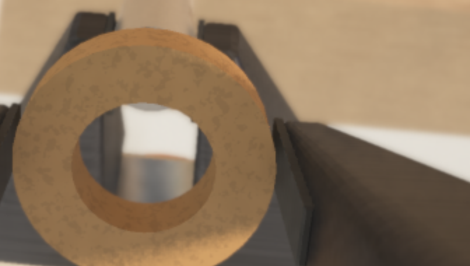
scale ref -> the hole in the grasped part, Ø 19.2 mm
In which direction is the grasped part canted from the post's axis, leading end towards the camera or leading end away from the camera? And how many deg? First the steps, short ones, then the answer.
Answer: Leading end at [146, 143]
10 mm back along its center line: [142, 182]
If it were straight, that would be at [142, 183]
The difference has a component of 0.2 px towards the camera
At about 6.97 px/mm, that's 0.2 / 6.97 = 0.0 mm
Its rear end leans asin(0.0 / 10) = 0° that way
=> 0°

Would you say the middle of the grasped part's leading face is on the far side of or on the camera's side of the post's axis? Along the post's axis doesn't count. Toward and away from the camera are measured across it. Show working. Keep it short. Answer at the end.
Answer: Leading end at [146, 143], post at [151, 70]
Gap along the axis ≈ 10.6 mm
Pushed straight on, it lands at [149, 109]
Its miss has a component of 39.4 px away from the camera
Scale that way ≈ 5.92 px/mm
Offset = 39.4 / 5.92 = 6.7 mm
=> far side
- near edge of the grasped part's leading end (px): [158, 27]
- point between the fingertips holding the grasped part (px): [146, 134]
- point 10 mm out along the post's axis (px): [148, 98]
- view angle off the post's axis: 23°
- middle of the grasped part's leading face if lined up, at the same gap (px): [147, 100]
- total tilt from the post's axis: 0°
